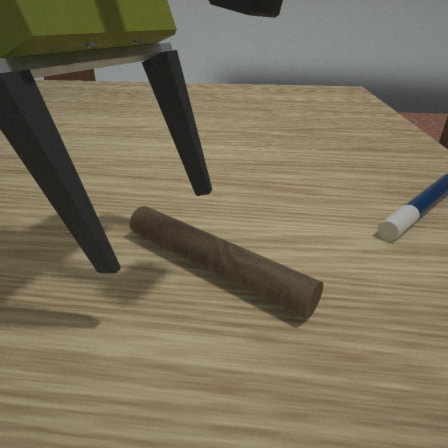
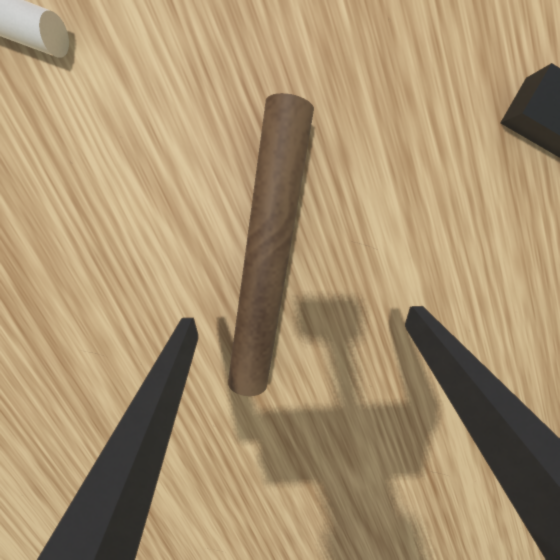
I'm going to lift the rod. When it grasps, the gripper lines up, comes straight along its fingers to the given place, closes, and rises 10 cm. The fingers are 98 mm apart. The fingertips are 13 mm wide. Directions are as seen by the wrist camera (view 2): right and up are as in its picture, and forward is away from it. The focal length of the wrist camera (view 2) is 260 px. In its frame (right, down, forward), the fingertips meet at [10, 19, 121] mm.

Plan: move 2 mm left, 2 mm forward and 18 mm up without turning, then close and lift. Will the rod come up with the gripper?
No

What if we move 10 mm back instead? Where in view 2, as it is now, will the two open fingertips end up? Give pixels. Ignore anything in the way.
[188, 330] and [418, 318]

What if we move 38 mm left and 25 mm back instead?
[68, 338] and [337, 324]

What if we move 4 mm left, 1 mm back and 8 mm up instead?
[187, 309] and [401, 298]

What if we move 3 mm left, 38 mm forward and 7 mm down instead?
[210, 326] and [371, 318]

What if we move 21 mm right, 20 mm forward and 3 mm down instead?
[247, 325] and [427, 316]

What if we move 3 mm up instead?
[196, 319] and [407, 308]
